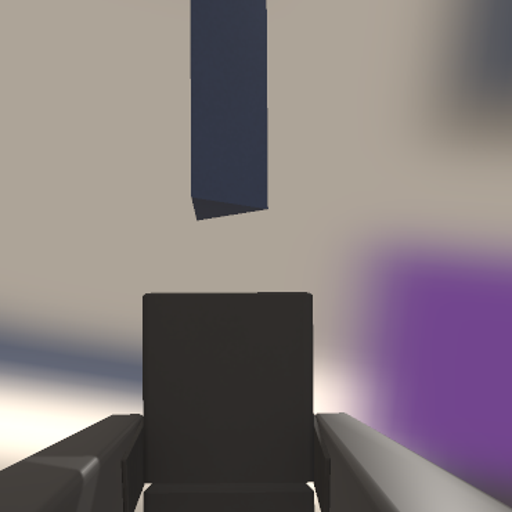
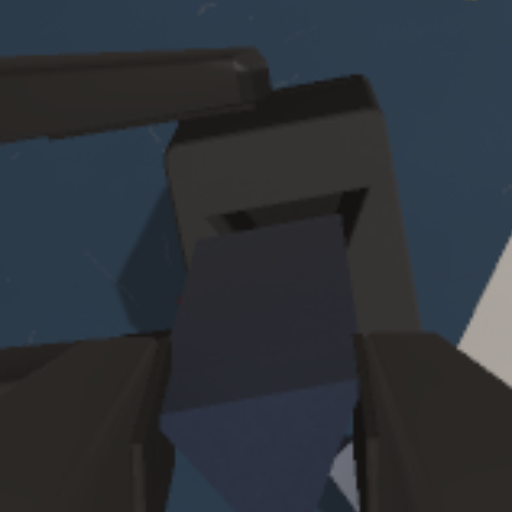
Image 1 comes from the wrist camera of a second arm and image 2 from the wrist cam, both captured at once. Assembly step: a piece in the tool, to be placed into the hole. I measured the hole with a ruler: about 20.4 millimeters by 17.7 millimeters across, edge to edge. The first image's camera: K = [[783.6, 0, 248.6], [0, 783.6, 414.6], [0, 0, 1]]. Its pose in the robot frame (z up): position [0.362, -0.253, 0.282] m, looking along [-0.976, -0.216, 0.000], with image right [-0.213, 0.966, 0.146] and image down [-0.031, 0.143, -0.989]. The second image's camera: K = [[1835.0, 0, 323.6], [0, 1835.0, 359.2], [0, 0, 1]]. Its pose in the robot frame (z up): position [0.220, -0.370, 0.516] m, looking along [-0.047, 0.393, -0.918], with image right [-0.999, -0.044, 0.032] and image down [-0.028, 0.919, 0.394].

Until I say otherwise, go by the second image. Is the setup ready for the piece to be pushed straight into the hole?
Not yet. Move the piece 2 mm to the right and 1 mm toward the bottom of the picture. Then push it straight in.
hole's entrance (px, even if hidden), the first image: (229,304)
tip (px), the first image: (218,209)
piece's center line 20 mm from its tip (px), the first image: (218,107)
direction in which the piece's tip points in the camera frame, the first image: [0.01, 1.00, -0.01]
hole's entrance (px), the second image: (294,249)
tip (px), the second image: (276,267)
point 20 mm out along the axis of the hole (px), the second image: (294,283)
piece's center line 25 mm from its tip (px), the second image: (274,317)
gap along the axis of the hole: 18 mm
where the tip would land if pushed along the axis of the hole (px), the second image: (277,237)
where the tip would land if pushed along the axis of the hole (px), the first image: (219,302)
